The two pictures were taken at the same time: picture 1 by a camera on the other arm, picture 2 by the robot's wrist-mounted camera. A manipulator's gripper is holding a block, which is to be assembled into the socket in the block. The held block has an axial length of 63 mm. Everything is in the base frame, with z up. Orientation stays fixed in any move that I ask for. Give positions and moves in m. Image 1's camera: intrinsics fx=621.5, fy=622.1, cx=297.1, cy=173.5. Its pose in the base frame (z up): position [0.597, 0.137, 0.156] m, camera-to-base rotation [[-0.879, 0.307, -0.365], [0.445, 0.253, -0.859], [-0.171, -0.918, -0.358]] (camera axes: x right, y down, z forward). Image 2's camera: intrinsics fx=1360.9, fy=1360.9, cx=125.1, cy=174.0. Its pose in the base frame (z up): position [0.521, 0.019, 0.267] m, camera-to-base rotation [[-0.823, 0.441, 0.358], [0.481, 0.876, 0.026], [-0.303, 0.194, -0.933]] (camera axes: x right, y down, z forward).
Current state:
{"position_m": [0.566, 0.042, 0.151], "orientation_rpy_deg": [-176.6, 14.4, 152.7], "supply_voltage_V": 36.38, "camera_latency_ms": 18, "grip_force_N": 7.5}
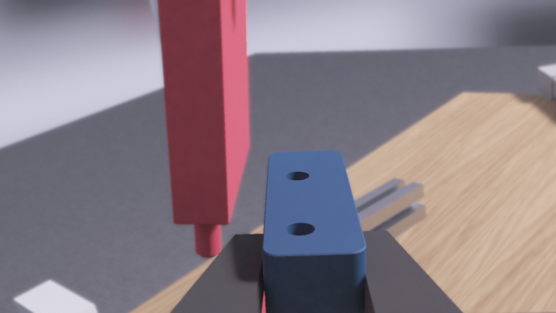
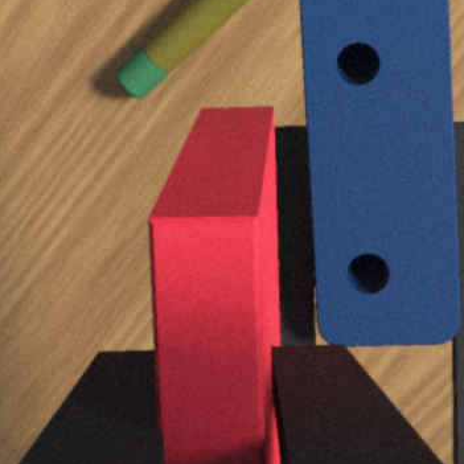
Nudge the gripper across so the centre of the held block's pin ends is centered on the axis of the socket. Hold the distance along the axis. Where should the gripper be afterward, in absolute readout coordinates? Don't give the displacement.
[0.550, 0.041, 0.149]
